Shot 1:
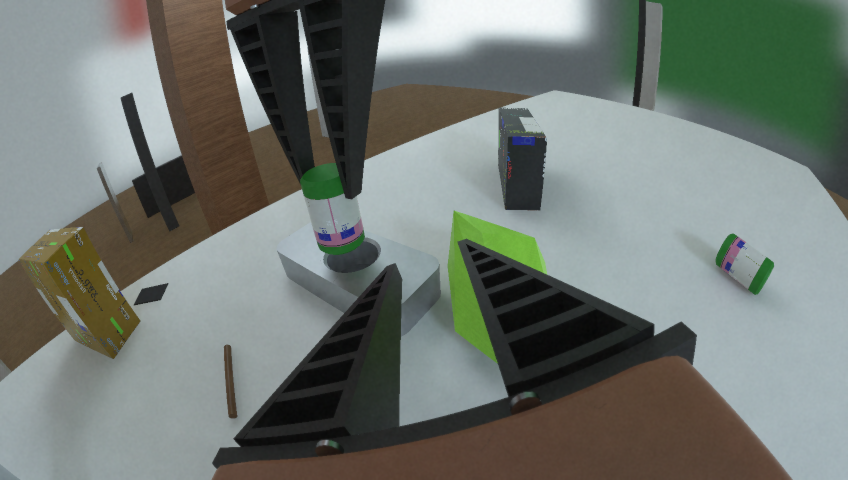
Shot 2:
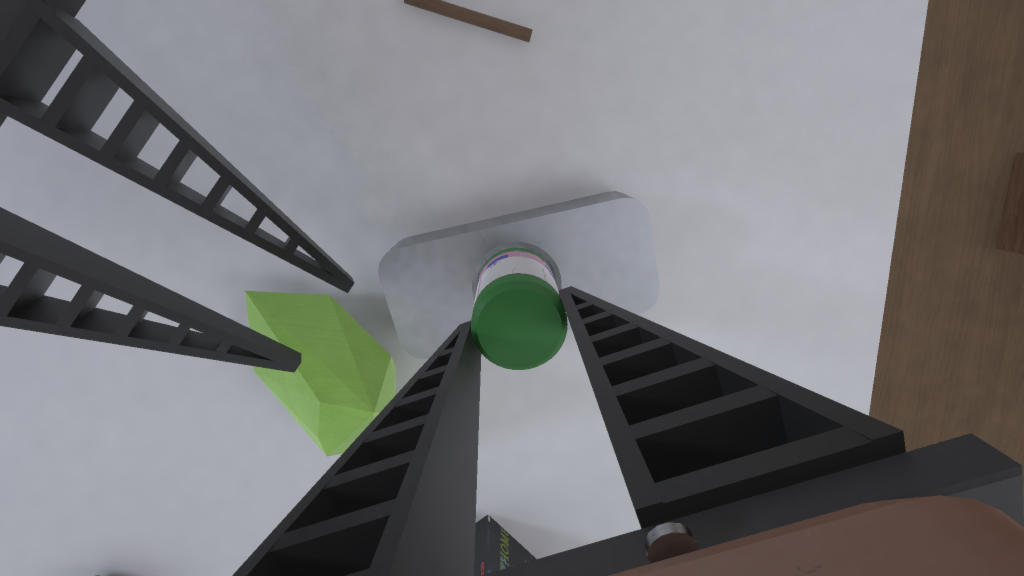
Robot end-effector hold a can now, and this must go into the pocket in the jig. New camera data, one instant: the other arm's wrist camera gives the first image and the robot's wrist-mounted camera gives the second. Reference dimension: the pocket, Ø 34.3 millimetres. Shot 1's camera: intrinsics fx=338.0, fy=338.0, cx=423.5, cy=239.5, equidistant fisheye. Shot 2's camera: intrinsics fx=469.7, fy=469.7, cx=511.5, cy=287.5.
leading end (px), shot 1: (341, 242)
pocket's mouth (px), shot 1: (351, 253)
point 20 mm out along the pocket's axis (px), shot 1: (345, 227)
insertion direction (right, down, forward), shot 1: [0.07, 0.82, 0.57]
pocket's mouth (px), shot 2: (516, 285)
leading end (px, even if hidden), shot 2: (515, 282)
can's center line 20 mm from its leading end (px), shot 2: (517, 299)
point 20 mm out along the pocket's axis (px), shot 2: (518, 301)
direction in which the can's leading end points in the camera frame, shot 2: [-0.01, -0.31, 0.95]
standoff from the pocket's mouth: 12.0 mm
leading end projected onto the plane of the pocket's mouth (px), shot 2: (515, 274)
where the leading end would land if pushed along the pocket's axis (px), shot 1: (345, 257)
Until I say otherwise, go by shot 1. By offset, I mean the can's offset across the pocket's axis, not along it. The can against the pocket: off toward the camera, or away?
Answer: toward the camera
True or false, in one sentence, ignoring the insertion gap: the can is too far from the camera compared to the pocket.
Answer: False, it is not too far from the camera.
